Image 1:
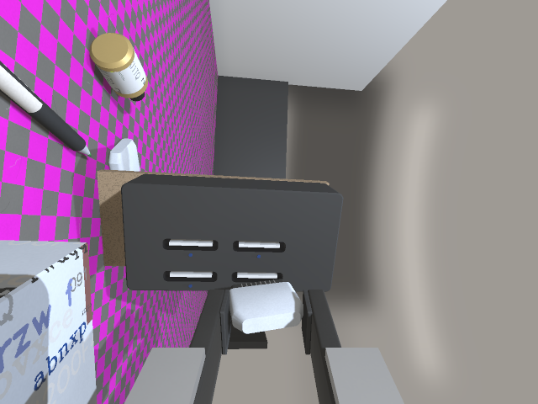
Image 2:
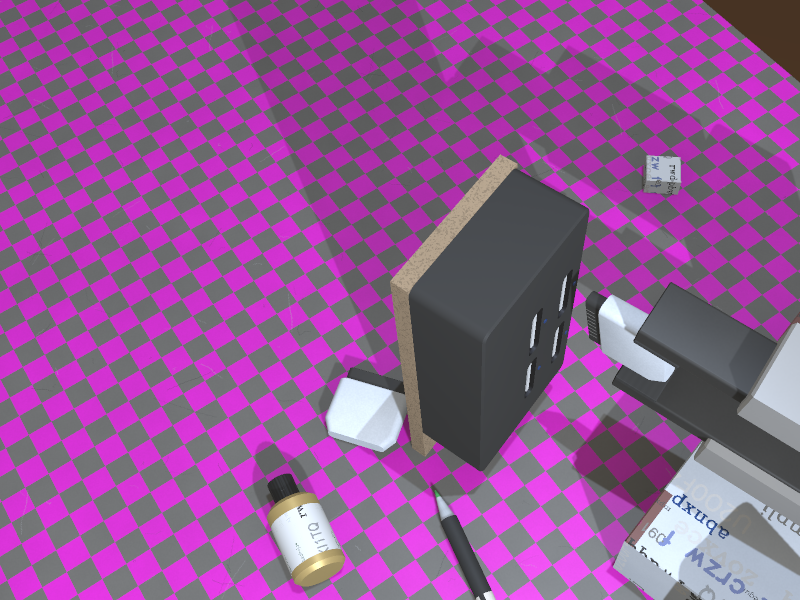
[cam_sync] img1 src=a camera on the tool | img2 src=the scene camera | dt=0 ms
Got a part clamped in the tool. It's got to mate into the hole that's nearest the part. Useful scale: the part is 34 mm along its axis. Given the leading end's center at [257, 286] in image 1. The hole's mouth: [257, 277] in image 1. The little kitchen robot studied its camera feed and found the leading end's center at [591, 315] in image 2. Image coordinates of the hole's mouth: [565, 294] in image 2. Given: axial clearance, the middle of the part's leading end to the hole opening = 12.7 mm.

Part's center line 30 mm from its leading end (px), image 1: [270, 317]
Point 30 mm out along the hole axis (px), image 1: [260, 307]
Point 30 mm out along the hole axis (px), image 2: [633, 335]
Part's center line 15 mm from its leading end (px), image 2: [625, 334]
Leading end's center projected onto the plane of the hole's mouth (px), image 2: [562, 298]
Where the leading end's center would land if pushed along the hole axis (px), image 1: [256, 275]

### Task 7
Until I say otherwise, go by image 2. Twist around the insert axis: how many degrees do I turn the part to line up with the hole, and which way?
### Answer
4°, clockwise

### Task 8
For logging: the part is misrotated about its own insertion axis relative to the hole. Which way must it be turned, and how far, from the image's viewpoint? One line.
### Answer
clockwise 4 degrees

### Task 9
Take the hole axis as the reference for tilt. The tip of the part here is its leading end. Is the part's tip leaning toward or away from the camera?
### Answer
It's leaning away from the camera.

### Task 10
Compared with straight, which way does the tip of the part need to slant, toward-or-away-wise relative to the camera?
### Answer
Toward the camera

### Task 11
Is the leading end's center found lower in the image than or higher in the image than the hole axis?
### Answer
Lower

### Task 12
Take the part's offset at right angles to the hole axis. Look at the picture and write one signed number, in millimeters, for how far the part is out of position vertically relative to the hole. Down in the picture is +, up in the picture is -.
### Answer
+2 mm
